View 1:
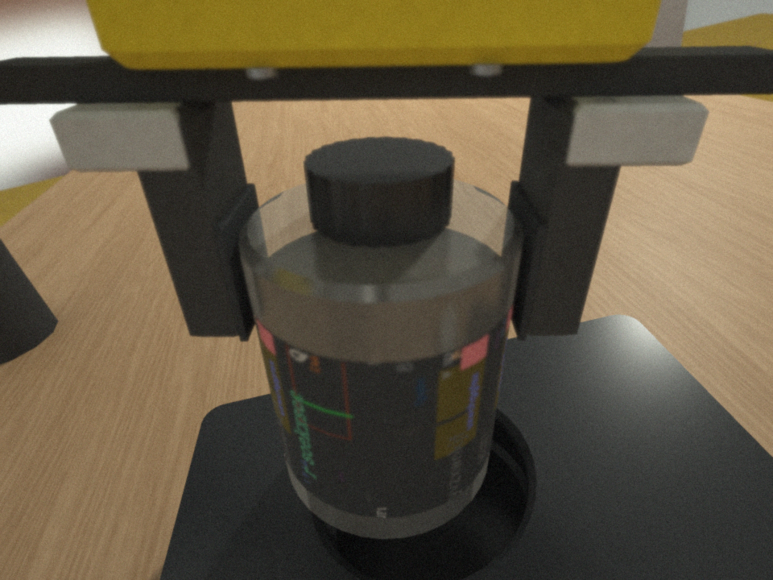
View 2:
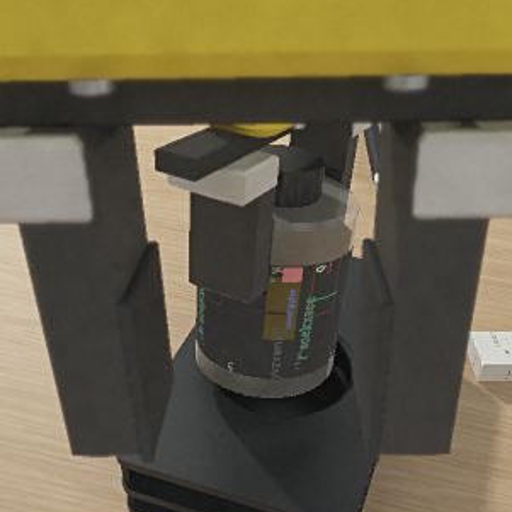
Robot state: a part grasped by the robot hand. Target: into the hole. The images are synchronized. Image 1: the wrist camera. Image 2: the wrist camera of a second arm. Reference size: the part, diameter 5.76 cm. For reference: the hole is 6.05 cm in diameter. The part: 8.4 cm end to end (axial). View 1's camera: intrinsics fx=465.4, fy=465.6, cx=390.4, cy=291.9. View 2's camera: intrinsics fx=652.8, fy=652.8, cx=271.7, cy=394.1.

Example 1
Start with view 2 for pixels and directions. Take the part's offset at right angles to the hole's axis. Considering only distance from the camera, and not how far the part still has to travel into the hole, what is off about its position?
It is too close to the camera
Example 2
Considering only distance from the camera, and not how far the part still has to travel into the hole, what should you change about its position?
Move it farther from the camera
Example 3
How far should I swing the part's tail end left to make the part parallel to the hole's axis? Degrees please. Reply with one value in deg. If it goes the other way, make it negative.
3
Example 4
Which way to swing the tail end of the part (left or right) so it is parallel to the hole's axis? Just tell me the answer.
Left
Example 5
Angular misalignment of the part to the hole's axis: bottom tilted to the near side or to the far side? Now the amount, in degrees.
Near side, 9 degrees
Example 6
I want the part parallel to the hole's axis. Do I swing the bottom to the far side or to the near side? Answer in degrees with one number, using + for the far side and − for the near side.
9
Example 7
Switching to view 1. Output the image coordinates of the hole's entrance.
(419, 470)
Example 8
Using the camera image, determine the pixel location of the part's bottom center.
(387, 444)
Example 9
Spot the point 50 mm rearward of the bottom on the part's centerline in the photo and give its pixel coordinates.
(383, 303)
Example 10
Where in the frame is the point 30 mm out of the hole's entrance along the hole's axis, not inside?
(402, 398)
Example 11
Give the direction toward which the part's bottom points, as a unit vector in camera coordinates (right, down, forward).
[0.02, 0.83, 0.55]
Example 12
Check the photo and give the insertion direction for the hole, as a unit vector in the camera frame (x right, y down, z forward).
[0.18, 0.81, 0.55]
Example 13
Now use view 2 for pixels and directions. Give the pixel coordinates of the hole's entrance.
(283, 362)
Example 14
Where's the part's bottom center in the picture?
(263, 359)
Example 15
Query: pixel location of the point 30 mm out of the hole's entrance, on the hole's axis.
(286, 307)
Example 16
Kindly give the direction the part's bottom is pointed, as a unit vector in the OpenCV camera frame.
[-0.09, 0.79, 0.61]
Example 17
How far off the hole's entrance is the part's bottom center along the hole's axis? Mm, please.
6 mm
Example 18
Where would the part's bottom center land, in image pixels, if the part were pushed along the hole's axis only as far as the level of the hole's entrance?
(263, 369)
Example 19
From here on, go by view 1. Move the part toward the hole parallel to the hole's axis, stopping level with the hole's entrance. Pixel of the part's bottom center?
(391, 457)
